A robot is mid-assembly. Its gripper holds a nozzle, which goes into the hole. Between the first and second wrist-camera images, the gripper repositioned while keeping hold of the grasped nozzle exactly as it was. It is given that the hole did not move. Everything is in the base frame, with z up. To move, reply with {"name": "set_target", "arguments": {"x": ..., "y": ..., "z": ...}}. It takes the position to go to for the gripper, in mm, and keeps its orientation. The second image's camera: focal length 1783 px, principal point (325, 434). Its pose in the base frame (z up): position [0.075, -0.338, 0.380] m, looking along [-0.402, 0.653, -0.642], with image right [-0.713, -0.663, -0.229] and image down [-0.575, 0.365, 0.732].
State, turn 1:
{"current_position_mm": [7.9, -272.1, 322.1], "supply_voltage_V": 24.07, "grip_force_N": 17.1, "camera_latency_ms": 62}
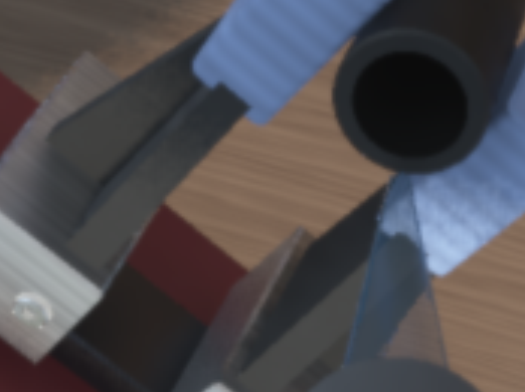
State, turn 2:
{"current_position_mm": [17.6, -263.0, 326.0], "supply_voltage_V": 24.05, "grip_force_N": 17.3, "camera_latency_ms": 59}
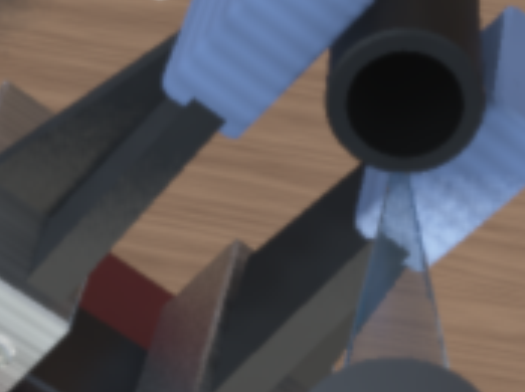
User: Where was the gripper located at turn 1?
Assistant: [7.9, -272.1, 322.1]
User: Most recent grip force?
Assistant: 17.3 N
